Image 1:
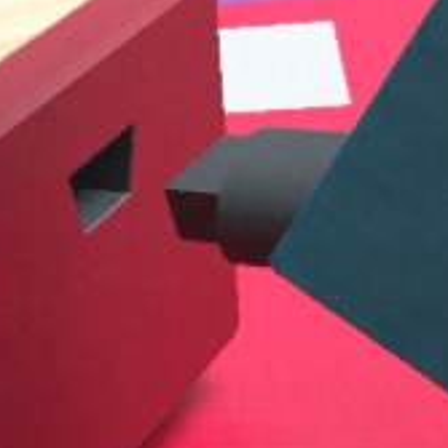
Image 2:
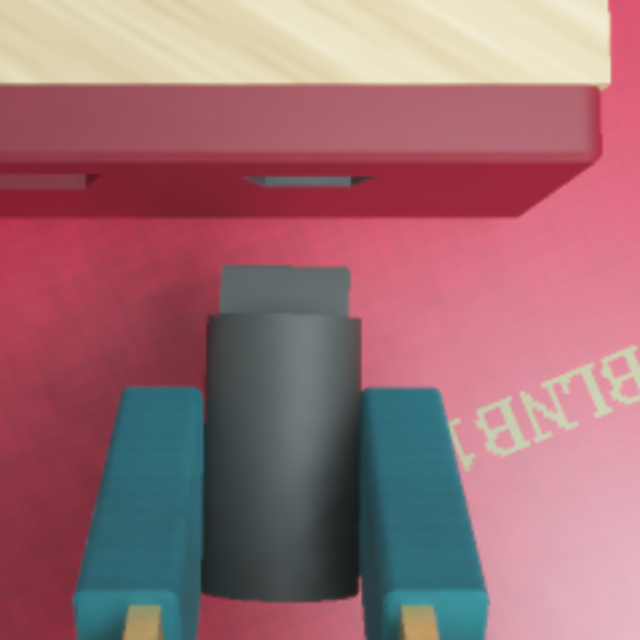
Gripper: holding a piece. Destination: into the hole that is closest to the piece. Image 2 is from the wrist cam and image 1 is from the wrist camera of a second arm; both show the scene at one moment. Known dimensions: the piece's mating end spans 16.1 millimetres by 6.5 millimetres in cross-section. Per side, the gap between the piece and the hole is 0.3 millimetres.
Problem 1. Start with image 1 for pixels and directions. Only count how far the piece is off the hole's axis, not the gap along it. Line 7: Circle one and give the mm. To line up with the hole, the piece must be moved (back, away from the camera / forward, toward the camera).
Back, away from the camera, 3 mm
